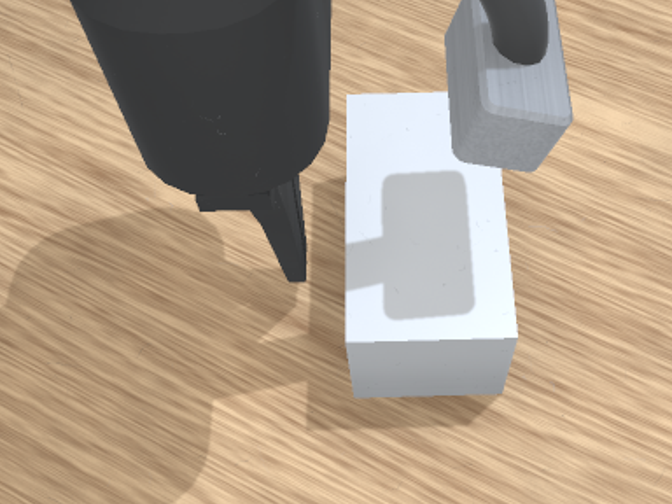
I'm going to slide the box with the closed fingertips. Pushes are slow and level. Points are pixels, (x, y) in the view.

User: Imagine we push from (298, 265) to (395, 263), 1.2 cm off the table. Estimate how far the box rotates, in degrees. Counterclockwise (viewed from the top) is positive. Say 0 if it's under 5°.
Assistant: 0
